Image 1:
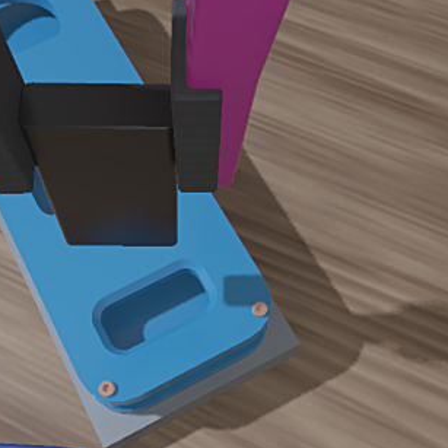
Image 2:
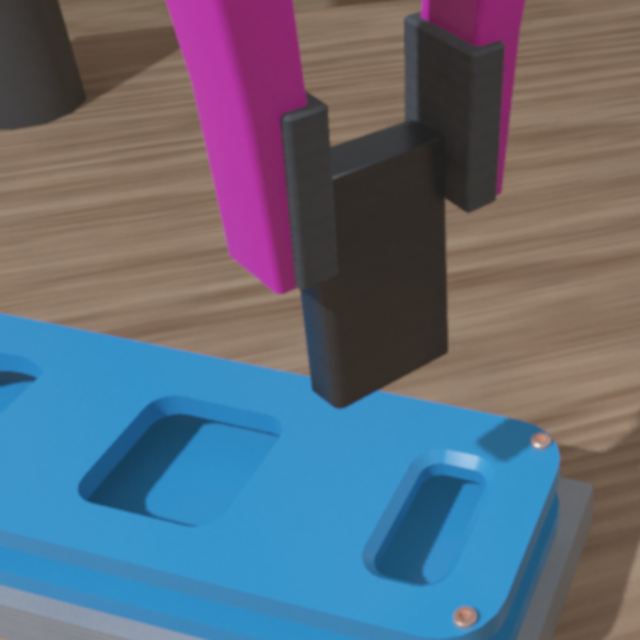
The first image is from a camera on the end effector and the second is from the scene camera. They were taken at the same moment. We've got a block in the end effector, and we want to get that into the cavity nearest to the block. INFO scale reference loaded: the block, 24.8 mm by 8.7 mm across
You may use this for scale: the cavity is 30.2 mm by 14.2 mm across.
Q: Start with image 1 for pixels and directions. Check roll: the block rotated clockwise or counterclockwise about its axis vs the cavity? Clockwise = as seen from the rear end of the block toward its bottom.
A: Clockwise
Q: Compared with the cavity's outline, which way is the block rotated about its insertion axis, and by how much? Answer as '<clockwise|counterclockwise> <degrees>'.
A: clockwise 28
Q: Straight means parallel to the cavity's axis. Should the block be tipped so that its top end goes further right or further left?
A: left
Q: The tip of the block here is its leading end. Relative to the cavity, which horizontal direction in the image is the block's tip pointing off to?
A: Left
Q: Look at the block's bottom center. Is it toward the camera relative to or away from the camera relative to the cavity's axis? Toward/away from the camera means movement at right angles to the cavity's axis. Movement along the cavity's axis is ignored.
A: Away
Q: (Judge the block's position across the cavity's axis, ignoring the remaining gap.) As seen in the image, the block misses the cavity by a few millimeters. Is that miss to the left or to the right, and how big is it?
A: To the left, 1.5 mm
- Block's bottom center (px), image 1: (122, 228)
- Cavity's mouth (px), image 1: (154, 305)
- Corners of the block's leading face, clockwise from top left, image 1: (67, 210), (178, 212), (177, 247), (64, 246)
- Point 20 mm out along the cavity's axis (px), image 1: (145, 278)
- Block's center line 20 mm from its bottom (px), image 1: (112, 180)
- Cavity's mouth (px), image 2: (431, 513)
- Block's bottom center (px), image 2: (382, 369)
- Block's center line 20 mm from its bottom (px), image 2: (375, 273)
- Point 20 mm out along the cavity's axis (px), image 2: (424, 440)
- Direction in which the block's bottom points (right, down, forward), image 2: [-0.05, 0.82, 0.57]
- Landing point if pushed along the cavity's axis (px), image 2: (400, 508)
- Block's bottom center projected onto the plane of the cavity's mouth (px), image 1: (142, 287)
